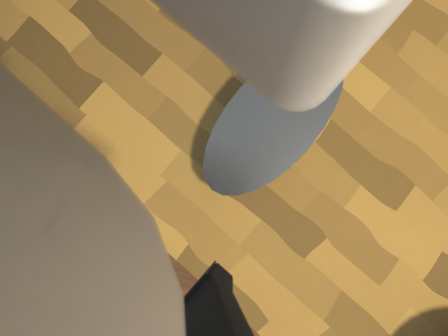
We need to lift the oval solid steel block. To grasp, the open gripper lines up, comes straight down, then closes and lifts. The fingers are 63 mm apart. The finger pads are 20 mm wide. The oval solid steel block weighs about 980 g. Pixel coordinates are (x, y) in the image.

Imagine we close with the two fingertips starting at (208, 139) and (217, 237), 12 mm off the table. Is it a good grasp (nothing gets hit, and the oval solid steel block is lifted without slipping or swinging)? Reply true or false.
false
